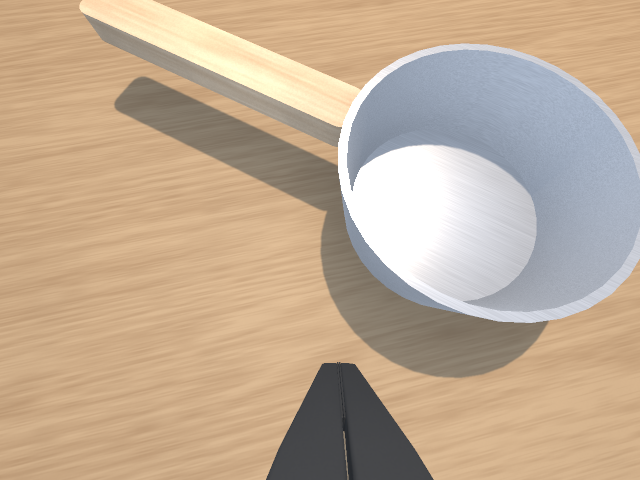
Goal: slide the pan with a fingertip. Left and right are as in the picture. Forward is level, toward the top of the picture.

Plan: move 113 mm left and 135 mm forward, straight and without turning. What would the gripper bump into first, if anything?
Nothing
